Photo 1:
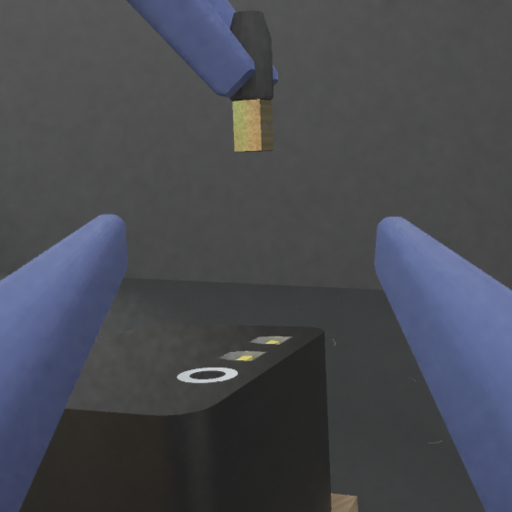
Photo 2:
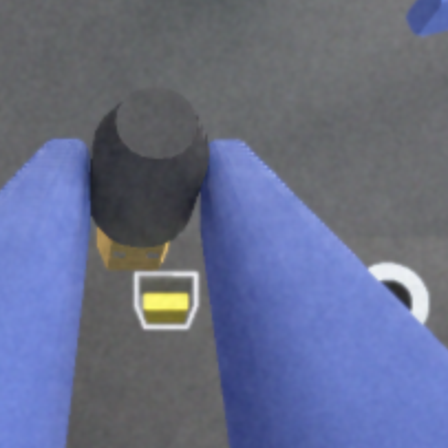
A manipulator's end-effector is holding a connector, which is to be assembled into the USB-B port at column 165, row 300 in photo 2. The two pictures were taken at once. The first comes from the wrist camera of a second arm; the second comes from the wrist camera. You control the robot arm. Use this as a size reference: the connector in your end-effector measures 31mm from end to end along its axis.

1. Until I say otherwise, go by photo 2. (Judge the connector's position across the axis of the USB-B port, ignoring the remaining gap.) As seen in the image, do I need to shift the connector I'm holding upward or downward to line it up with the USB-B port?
upward
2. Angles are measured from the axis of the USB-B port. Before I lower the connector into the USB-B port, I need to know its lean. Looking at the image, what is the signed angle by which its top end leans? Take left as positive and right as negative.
-3.9°
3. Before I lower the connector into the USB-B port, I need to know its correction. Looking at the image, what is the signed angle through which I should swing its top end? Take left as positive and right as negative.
3.9°
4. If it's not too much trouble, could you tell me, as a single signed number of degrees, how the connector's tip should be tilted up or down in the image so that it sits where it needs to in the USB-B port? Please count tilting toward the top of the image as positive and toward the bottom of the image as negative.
+2.3°
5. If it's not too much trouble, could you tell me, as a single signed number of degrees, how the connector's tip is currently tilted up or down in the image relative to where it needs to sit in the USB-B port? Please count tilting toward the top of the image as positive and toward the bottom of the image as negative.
-2.3°
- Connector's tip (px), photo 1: (253, 151)
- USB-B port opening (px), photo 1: (269, 340)
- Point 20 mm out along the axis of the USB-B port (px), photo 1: (265, 255)
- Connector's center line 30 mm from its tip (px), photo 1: (248, 19)
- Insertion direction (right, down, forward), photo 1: [0.05, 0.99, 0.10]
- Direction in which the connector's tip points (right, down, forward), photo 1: [0.04, 0.98, 0.18]
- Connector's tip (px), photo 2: (132, 239)
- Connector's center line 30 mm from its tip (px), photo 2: (155, 128)
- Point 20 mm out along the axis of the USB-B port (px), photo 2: (169, 265)
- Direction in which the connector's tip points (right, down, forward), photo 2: [-0.09, 0.32, 0.94]
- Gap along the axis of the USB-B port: 45 mm
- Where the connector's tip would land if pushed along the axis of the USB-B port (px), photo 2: (133, 324)
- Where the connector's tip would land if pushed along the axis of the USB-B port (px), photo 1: (262, 335)
